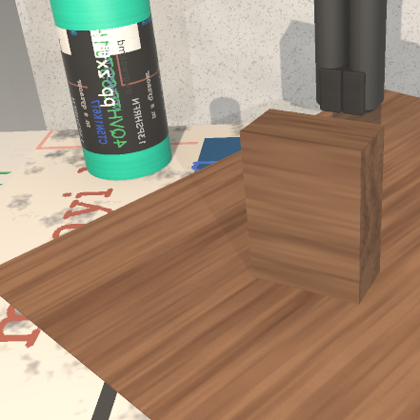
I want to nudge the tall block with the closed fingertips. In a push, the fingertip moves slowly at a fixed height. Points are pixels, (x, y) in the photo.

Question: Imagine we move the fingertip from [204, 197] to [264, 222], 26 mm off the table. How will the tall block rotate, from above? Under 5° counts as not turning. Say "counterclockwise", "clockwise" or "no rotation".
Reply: counterclockwise
